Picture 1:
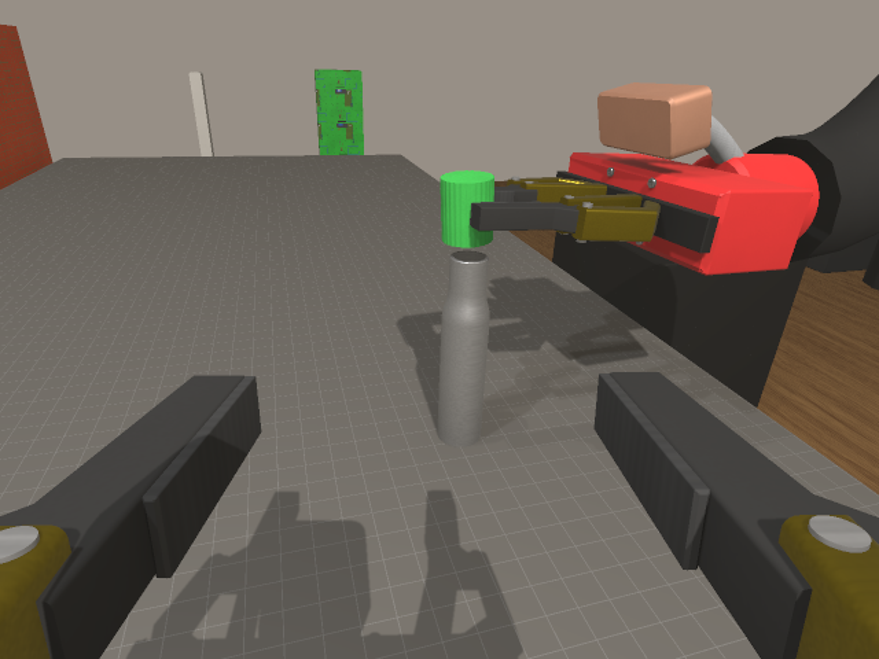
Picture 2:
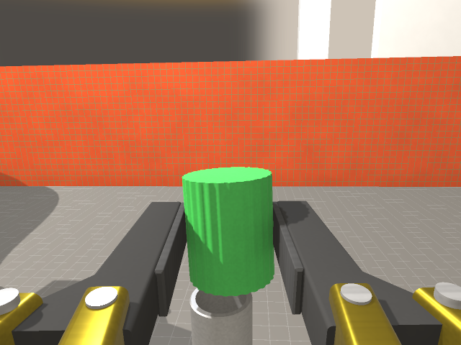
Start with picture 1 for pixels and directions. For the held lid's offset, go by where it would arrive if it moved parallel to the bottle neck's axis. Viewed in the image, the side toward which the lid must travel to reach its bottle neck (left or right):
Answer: Right

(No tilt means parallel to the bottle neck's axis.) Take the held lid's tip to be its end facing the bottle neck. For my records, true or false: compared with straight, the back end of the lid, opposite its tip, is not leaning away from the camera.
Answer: True

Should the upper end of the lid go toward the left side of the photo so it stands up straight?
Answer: No

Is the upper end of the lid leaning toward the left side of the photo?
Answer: Yes

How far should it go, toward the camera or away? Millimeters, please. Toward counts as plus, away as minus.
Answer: +3.2 mm

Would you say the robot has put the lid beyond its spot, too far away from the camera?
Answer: Yes
